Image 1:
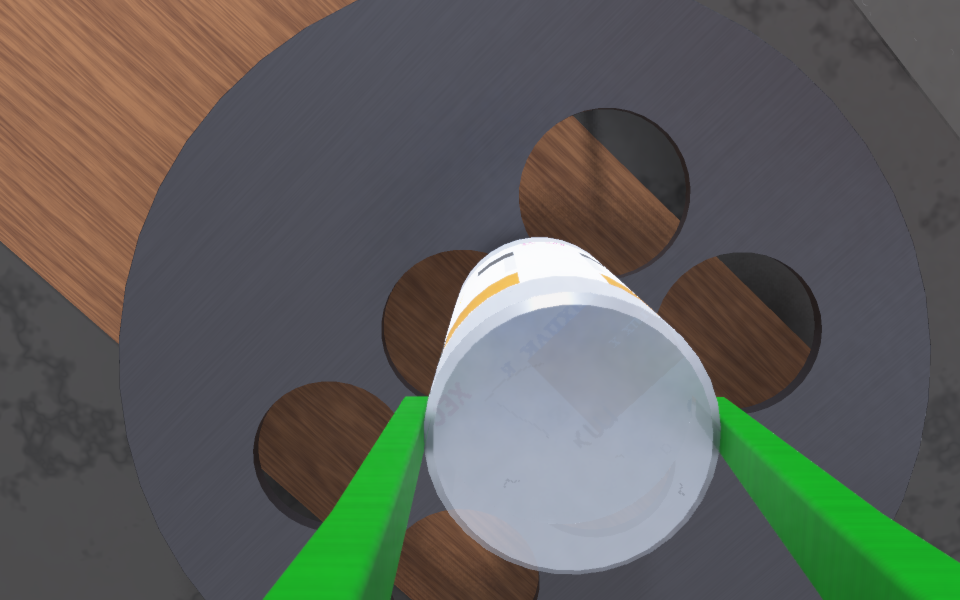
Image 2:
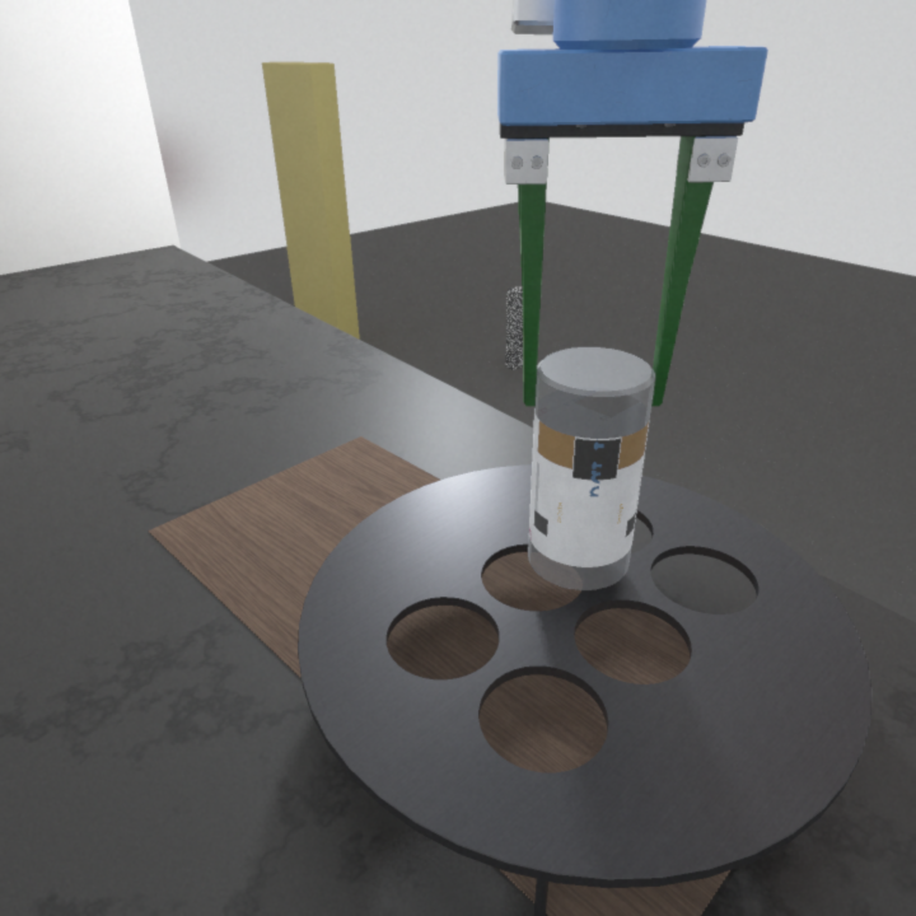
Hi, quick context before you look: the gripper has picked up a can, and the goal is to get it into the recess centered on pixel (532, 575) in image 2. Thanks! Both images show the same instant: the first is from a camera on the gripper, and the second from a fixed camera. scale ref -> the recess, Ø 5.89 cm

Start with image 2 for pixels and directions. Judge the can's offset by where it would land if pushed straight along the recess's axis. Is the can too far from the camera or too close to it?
Too far from the camera, by 9.3 mm.
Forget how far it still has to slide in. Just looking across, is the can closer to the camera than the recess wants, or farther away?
farther away
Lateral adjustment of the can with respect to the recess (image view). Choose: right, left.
Left
